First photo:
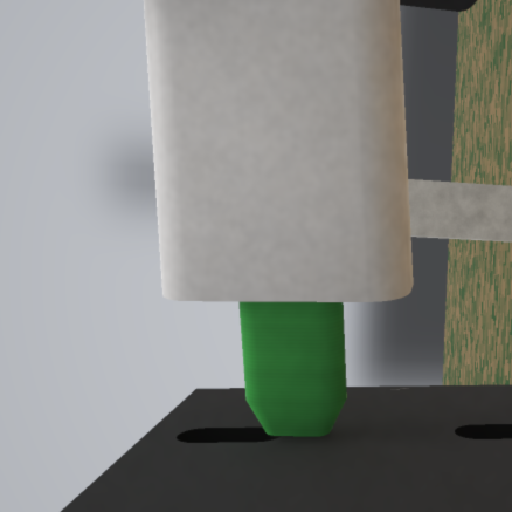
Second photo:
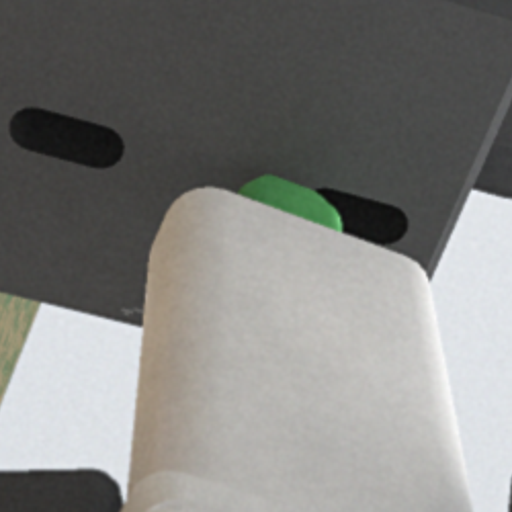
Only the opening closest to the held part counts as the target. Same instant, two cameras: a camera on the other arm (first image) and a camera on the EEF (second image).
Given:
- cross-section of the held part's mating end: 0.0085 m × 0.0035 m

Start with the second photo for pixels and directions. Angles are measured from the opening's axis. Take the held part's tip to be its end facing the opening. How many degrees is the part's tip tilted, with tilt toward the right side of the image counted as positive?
-2.9°
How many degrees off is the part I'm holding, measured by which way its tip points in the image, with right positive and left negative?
-2.9°
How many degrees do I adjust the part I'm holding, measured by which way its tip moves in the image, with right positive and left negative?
2.9°
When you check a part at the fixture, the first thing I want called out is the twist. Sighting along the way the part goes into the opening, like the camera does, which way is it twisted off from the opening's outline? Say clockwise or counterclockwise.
clockwise
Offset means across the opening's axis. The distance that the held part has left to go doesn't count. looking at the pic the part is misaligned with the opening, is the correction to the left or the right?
to the right
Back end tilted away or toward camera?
toward
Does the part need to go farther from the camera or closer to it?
Farther from the camera, by 2.5 mm.
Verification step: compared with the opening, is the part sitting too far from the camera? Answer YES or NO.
NO
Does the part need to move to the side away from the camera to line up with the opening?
Yes
